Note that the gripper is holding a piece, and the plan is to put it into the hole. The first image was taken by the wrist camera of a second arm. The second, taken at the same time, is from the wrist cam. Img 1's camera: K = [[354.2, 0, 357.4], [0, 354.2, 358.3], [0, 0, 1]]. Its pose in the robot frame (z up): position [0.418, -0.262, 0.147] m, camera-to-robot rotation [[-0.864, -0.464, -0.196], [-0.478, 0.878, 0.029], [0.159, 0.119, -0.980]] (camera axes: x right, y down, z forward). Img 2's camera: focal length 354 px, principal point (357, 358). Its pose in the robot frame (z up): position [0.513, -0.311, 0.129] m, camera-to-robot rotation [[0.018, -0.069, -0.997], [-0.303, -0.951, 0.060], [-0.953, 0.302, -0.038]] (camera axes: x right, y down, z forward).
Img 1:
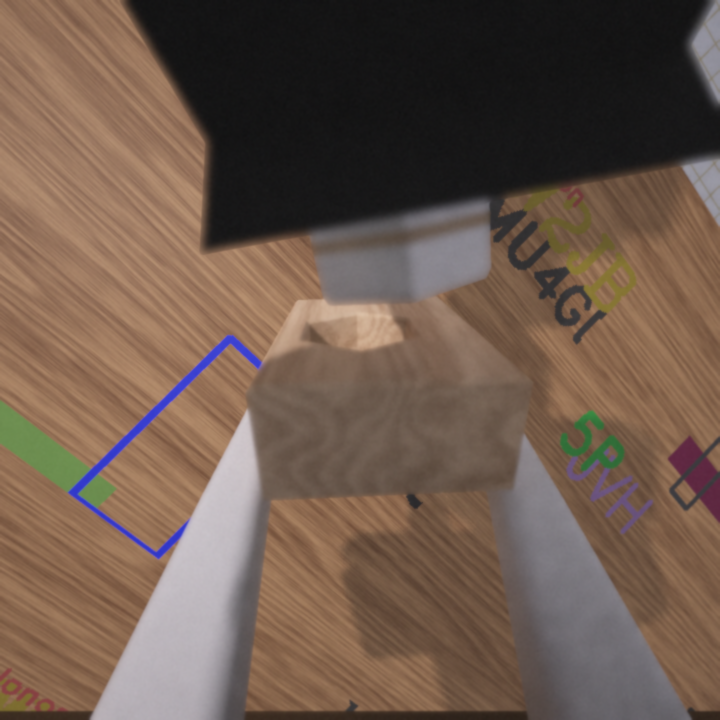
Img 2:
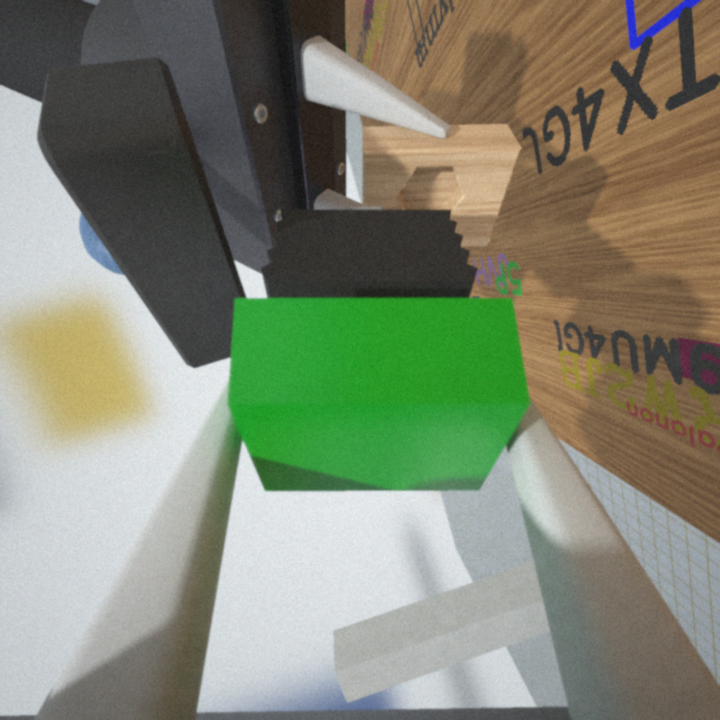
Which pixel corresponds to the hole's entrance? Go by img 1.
(358, 328)
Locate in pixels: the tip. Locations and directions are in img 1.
(400, 283)
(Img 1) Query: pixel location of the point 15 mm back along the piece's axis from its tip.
(378, 105)
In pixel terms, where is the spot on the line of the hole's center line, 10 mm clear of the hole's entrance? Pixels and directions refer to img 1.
(357, 265)
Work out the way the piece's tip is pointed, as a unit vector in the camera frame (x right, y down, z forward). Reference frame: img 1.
[0.17, 0.91, 0.38]
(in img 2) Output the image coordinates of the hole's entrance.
(430, 196)
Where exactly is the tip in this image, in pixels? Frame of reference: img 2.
(365, 230)
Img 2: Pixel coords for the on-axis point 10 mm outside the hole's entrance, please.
(435, 216)
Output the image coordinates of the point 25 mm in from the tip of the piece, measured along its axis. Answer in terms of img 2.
(367, 277)
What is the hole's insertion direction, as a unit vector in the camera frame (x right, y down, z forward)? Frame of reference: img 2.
[-0.01, -0.81, 0.58]
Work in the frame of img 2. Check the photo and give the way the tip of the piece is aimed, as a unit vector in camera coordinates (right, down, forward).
[-0.01, -0.72, 0.69]
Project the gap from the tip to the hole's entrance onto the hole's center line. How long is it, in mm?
10.8 mm
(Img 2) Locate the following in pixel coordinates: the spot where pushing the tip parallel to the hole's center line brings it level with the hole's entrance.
(364, 209)
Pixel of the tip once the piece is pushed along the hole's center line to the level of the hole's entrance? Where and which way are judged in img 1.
(398, 381)
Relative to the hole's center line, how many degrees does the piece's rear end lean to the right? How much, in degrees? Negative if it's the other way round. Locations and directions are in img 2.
2
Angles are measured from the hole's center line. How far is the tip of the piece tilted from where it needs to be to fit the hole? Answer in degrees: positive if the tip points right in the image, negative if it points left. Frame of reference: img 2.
-2°
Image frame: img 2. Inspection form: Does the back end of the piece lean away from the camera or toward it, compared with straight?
The back end leans 8° toward the camera.
